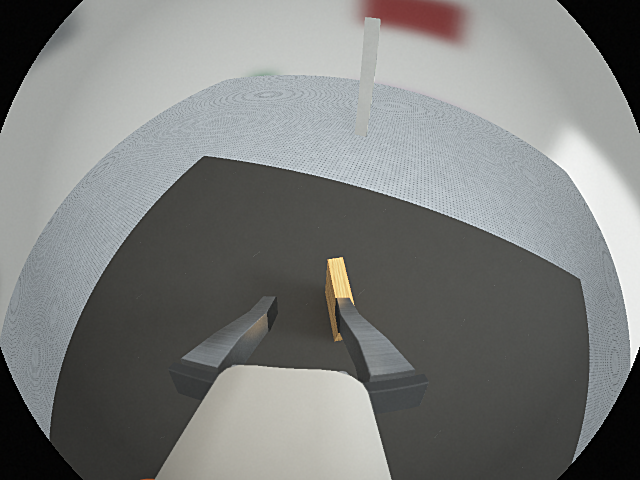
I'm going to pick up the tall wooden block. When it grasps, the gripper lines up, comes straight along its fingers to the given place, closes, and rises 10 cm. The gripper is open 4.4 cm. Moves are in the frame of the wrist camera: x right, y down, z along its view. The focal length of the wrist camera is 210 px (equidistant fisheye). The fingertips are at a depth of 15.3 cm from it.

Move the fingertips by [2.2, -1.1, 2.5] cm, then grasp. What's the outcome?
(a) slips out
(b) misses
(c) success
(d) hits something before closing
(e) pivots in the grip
c
